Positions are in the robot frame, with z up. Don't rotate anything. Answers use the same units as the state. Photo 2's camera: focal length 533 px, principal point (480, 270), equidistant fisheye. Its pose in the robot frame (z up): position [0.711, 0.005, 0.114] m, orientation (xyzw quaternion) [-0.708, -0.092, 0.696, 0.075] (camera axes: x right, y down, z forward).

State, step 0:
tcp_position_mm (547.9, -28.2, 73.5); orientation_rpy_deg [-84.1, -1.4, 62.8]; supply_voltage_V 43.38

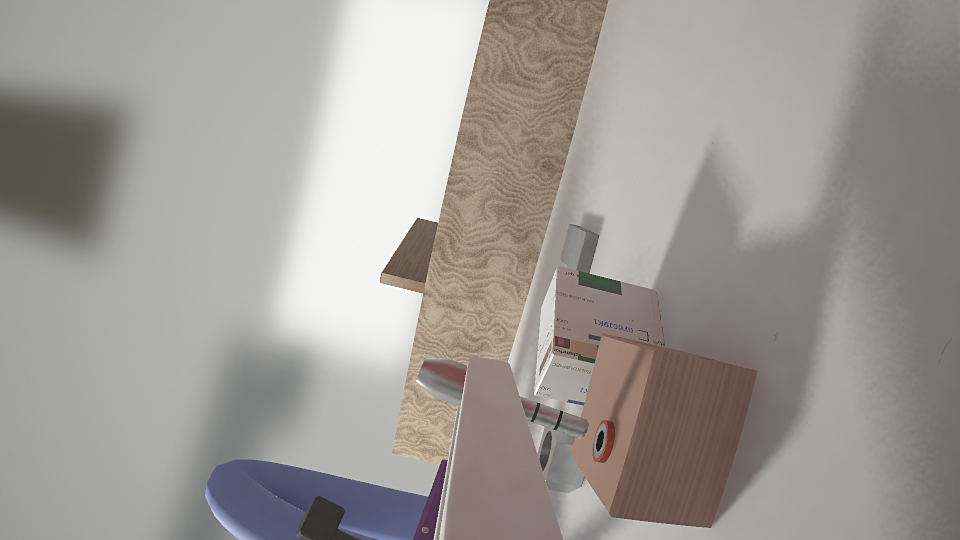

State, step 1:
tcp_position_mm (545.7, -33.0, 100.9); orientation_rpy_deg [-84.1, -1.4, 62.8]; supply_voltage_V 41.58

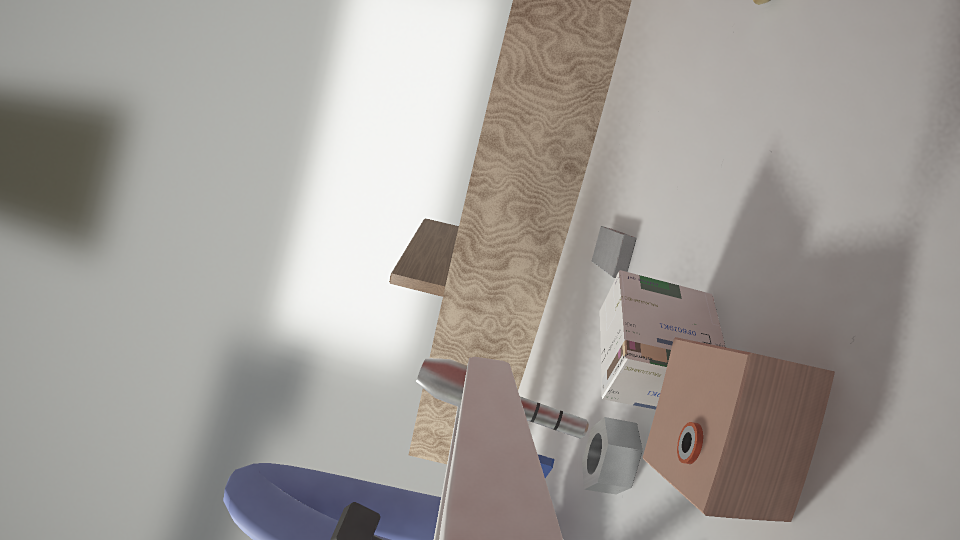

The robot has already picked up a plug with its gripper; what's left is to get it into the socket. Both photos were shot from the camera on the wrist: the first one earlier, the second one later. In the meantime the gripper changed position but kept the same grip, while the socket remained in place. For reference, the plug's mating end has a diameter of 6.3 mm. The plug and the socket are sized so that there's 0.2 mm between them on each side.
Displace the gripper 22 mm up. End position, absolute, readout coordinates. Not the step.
(545.7, -33.0, 122.9)

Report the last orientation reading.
[-84.1, -1.4, 62.8]

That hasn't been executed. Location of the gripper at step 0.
(547.9, -28.2, 73.5)

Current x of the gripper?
545.7 mm
